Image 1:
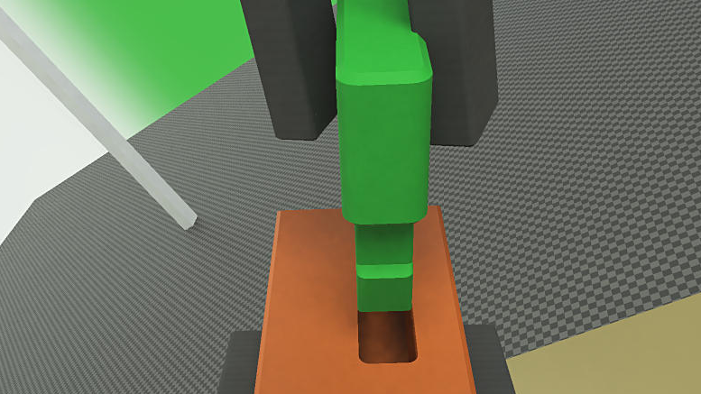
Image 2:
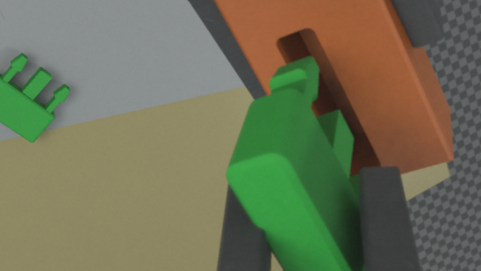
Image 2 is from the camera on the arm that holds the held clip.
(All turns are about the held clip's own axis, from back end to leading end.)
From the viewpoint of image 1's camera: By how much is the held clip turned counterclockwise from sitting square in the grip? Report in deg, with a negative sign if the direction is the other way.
23
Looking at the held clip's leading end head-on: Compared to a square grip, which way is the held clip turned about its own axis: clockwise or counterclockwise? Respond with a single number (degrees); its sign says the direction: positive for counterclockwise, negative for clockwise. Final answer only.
-23
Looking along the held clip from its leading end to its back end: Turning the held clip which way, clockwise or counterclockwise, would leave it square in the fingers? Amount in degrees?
23 degrees counterclockwise
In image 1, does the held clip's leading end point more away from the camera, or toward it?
Away
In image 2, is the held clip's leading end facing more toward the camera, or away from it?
Away
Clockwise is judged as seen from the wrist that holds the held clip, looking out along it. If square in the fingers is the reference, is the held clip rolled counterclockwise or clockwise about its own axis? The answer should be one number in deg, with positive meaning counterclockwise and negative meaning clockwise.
23
